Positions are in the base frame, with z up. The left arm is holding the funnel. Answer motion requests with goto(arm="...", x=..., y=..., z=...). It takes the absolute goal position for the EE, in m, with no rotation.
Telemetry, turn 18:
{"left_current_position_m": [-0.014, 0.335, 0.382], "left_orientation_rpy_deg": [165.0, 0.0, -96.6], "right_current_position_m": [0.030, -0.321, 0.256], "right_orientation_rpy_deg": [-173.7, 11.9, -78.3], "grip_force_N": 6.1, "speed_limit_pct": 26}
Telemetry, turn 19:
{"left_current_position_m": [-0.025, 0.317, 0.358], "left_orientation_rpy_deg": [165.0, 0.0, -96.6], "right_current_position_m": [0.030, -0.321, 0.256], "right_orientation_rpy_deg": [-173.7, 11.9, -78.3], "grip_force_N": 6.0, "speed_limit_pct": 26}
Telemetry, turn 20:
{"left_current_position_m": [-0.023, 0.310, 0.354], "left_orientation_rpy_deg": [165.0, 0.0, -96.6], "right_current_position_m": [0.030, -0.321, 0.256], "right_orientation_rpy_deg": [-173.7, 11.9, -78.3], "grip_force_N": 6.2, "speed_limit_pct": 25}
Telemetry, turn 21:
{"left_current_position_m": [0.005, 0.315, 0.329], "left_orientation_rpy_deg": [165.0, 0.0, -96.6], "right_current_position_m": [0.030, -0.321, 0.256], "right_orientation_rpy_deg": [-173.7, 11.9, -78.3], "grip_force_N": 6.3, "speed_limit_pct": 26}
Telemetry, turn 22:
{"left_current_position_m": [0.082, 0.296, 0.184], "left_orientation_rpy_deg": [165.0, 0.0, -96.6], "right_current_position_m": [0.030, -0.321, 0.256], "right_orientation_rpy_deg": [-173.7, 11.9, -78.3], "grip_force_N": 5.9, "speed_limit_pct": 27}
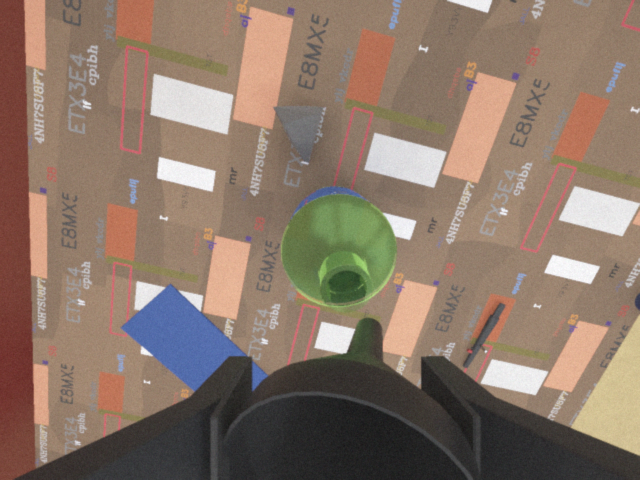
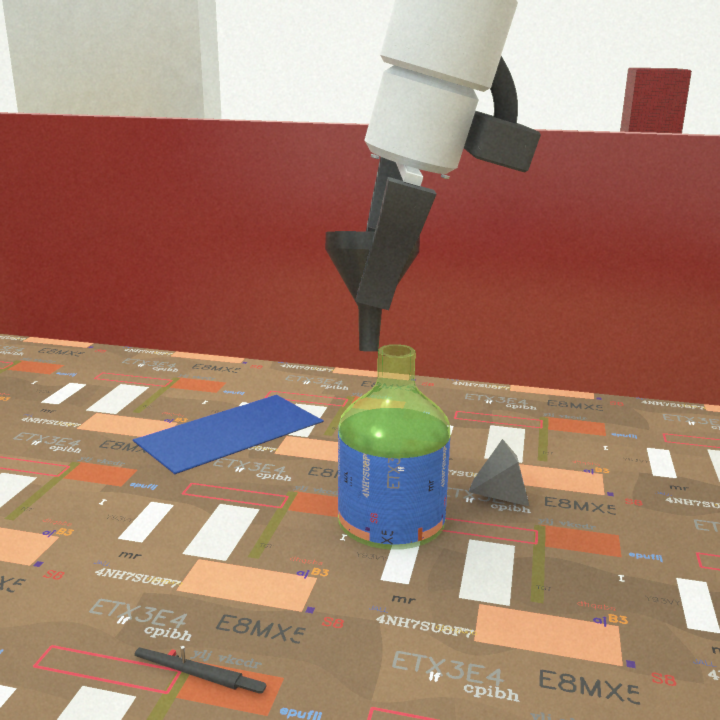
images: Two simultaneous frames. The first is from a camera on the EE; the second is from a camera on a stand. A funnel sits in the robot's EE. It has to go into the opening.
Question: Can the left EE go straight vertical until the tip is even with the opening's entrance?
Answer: goto(arm="left", x=0.082, y=0.296, z=0.180)
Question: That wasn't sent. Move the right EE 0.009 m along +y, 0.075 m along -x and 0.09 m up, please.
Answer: goto(arm="right", x=-0.045, y=-0.312, z=0.346)
